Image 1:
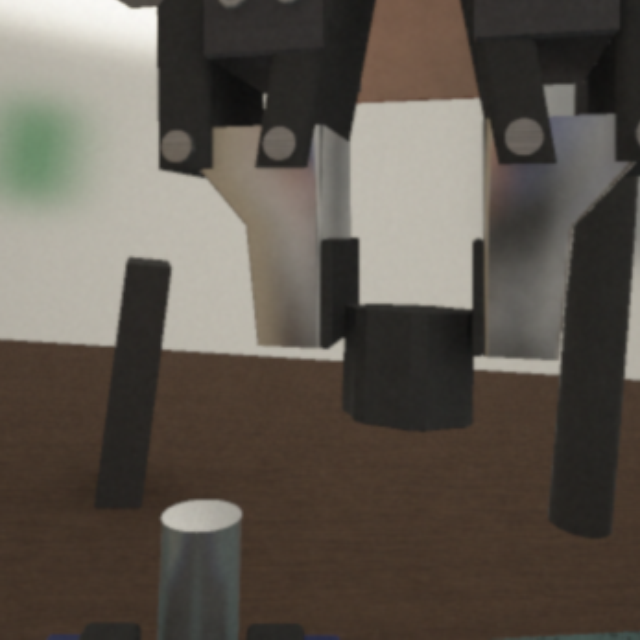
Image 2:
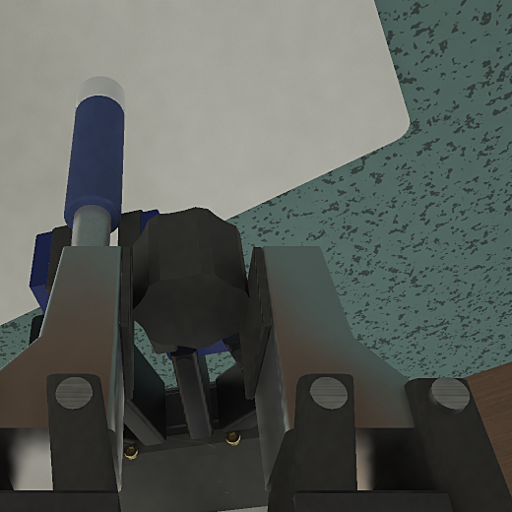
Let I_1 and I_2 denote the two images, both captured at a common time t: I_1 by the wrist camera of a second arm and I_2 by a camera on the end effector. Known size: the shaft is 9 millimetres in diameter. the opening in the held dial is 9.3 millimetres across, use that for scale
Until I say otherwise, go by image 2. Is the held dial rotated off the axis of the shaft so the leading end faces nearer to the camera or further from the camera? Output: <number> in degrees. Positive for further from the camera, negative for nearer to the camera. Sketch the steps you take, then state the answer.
If it were straight, the held dial would be seen about 46° from end-on
It's seen about 45° from end-on
Its rear end leans 46 - 45 = 1° nearer to the camera, so its leading end points further from the camera
=> 1
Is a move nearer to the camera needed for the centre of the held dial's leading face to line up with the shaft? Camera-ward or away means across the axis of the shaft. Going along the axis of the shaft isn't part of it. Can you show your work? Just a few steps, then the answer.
Image 2: leading end at [187, 247], shaft at [85, 307]
Image 1: leading end at [408, 415], shaft at [202, 514]
Let g be the gap along the axis, d the offset away from image 2's camera, and s the offset to the right in image 2
s ≈ 19.5 mm
In image 2 it looks -12.1 mm out along the axis: 0.78 g + 0.62 d - 0.06 s = -12.1
In image 1 it looks 11.8 mm out along the axis: 0.93 g - 0.33 d - 0.16 s = 11.8
Solving: g = 6.8 mm, d = -26.1 mm
=> No
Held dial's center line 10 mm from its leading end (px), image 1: [409, 345]
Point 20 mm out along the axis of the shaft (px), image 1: [208, 337]
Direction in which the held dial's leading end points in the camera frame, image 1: [-0.04, 0.99, -0.10]
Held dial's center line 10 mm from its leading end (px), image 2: [190, 288]
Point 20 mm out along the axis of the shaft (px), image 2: [79, 388]
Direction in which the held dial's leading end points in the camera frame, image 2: [-0.02, -0.75, 0.66]
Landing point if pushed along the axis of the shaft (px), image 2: [185, 220]
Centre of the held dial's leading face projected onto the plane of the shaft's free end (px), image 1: [407, 462]
